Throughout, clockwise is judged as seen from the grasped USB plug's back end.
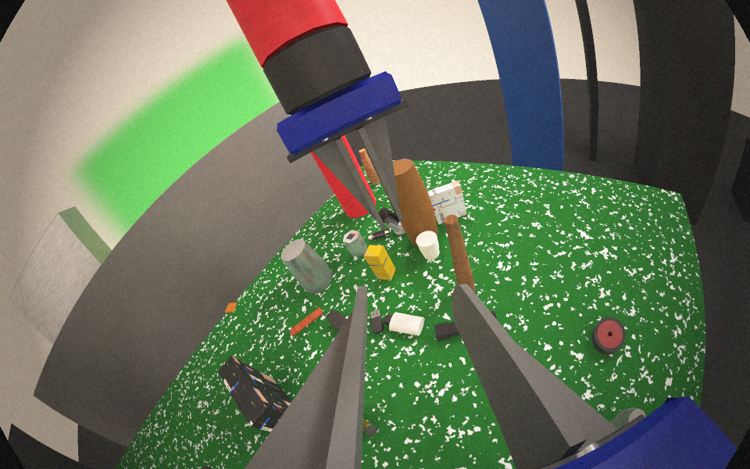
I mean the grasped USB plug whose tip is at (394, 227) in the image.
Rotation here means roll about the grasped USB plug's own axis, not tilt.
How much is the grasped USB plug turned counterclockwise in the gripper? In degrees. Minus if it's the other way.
-32

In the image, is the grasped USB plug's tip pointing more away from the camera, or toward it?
Toward
